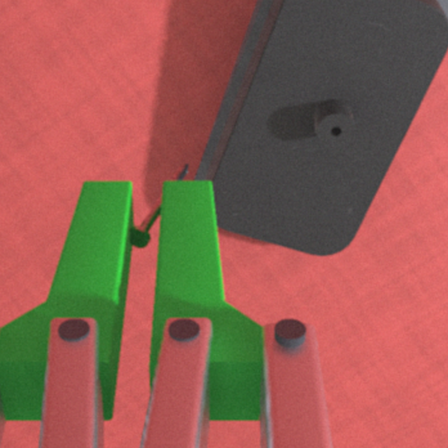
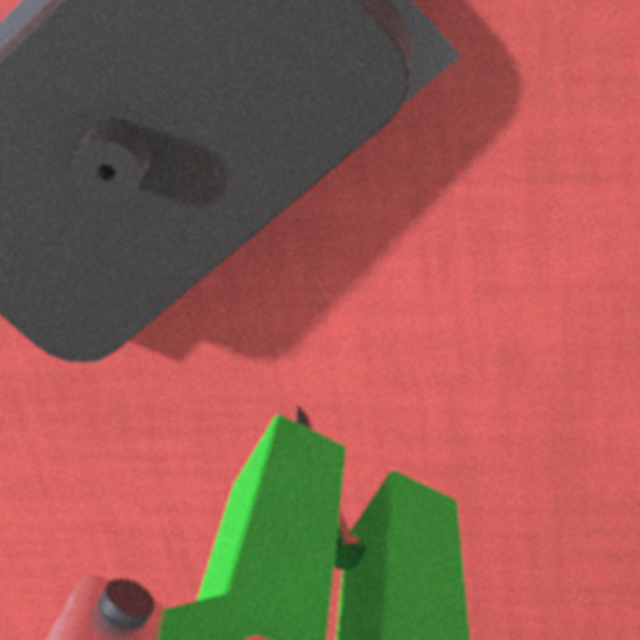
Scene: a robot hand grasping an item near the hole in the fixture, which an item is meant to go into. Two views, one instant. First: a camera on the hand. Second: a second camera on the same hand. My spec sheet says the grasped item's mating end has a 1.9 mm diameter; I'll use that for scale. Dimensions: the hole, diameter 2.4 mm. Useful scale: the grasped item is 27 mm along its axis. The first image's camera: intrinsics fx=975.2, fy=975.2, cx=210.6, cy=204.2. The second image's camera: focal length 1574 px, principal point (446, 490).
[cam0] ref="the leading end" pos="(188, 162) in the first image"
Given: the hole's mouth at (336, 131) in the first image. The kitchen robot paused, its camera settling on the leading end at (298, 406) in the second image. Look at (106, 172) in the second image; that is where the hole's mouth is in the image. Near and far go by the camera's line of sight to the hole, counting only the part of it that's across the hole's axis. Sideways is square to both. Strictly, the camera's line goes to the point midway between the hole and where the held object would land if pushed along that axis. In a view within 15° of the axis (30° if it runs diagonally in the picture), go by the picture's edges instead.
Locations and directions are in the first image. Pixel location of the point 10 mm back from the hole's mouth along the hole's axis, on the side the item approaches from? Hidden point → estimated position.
(341, 153)

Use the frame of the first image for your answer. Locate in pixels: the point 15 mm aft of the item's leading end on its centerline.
(161, 203)

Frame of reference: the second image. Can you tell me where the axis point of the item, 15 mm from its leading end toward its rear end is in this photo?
(325, 486)

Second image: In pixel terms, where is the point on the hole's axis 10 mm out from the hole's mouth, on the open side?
(90, 206)

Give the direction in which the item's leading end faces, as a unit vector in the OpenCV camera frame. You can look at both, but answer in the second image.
[-0.27, -0.65, 0.71]

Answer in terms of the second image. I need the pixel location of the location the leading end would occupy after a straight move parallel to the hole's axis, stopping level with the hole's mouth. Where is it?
(314, 316)

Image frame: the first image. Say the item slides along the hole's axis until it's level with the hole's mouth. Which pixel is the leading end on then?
(190, 111)

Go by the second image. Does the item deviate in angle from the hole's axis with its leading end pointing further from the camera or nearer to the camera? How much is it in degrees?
1° nearer

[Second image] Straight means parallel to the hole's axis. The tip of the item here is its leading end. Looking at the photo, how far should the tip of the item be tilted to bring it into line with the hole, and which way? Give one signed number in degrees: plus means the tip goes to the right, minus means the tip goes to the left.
18°

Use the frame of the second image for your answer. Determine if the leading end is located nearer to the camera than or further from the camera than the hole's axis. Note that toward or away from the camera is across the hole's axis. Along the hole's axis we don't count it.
further

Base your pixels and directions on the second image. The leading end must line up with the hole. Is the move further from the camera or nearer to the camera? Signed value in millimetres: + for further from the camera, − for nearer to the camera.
-10.4

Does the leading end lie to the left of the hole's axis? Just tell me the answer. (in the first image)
yes
